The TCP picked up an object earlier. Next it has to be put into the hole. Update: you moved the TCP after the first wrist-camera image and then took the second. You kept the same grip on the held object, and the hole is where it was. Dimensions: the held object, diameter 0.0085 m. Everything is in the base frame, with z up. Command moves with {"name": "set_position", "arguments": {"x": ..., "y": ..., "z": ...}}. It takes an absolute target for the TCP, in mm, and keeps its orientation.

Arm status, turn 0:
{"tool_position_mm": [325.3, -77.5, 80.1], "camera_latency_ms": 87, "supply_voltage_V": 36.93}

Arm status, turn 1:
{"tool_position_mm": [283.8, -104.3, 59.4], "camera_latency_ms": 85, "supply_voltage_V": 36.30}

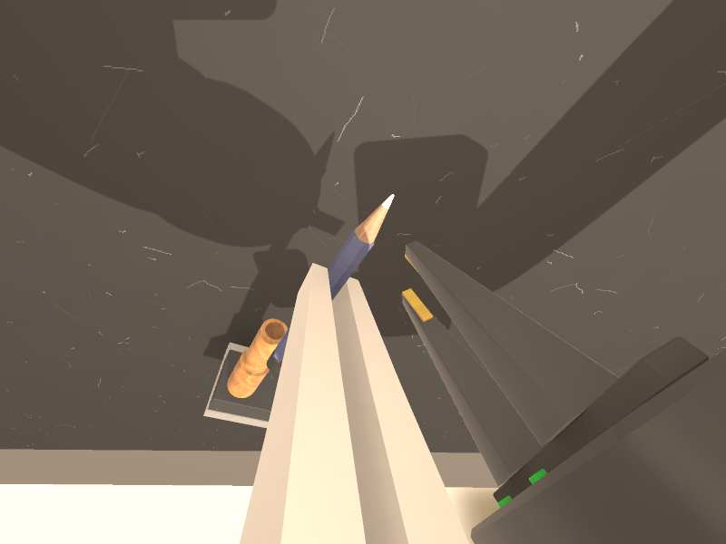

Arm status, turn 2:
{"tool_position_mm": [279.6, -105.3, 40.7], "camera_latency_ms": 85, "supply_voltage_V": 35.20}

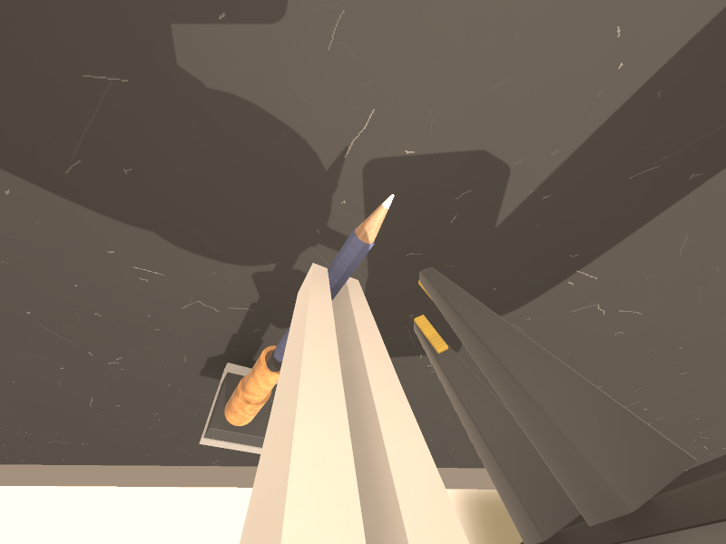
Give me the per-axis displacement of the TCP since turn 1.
[-4.2, -1.0, -18.7]
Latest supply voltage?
35.20 V
